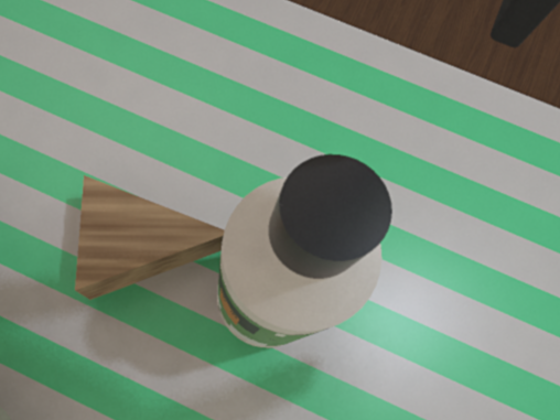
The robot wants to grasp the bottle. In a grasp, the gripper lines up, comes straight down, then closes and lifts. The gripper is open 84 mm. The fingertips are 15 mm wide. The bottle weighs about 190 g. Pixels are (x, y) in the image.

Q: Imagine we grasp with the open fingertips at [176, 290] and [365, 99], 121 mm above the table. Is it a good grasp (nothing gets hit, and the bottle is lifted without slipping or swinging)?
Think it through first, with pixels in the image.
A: Way in: clear.
The fingers overlap it by 21 mm from their tips.
They only catch its edge, so the first finger pushes it aside.
Answer: No.
